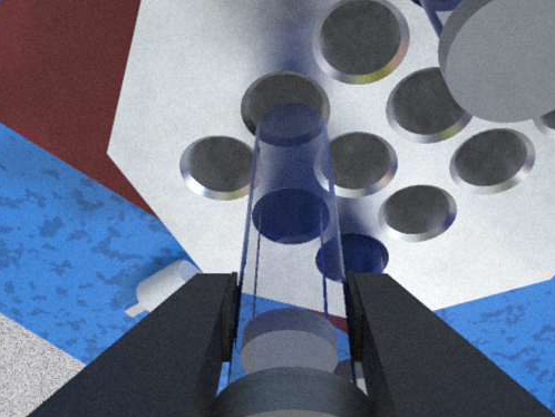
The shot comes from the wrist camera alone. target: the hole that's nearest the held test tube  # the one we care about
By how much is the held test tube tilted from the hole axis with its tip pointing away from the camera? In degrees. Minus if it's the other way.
5

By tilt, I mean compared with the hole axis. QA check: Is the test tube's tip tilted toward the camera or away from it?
The tip is tilted 5° away from the camera.

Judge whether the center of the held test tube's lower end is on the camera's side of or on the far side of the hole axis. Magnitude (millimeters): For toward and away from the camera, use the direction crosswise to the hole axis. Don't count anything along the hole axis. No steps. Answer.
Far side, 5.2 mm

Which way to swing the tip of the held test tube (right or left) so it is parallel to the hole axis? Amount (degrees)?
0°

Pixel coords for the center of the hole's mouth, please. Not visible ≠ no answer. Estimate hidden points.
[285, 110]

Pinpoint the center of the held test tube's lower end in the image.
[291, 133]

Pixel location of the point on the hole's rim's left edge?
[247, 110]

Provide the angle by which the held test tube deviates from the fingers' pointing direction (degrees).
20°

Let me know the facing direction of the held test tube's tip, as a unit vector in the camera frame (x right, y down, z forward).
[0.00, -0.50, 0.87]

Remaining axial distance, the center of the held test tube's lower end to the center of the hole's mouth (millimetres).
3.9 mm

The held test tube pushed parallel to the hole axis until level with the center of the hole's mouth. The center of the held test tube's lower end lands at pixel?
[292, 125]

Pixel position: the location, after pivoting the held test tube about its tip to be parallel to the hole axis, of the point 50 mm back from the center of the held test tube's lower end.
[290, 260]
